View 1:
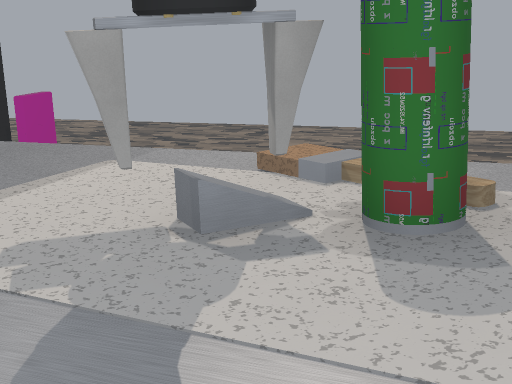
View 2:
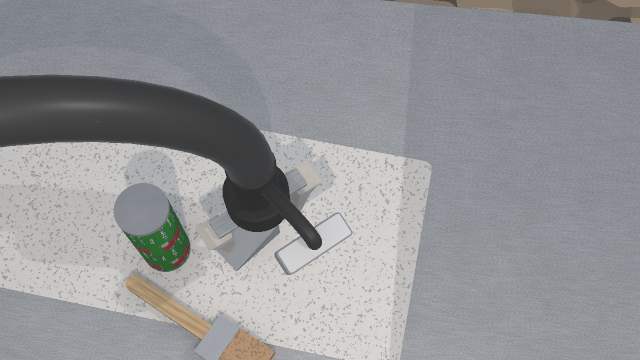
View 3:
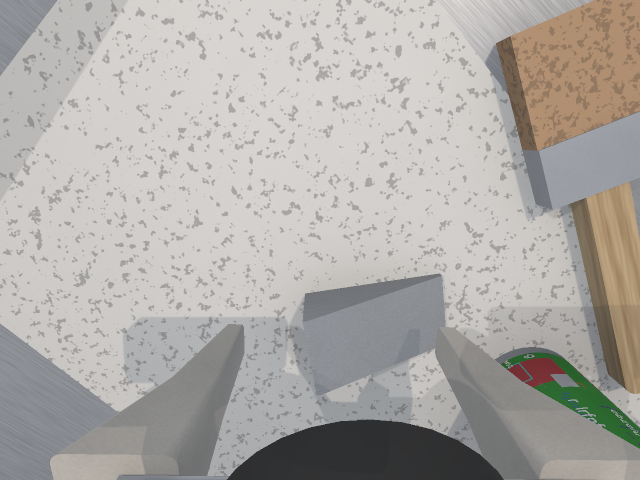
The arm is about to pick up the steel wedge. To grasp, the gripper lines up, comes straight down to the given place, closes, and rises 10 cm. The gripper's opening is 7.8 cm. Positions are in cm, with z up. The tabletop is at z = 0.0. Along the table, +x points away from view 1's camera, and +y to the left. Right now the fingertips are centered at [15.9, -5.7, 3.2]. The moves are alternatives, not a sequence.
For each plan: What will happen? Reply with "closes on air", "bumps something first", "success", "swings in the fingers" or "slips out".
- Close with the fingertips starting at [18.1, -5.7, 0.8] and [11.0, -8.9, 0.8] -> success
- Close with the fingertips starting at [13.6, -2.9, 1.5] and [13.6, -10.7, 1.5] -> slips out
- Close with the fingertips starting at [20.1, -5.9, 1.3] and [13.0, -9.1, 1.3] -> success
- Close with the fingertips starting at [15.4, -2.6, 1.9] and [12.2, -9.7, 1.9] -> slips out
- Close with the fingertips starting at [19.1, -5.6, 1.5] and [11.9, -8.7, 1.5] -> success
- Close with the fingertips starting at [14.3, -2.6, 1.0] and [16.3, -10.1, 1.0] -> slips out
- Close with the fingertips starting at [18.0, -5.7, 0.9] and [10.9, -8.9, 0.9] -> success
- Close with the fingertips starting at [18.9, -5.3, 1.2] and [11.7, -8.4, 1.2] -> success
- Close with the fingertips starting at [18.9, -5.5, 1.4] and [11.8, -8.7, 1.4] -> success
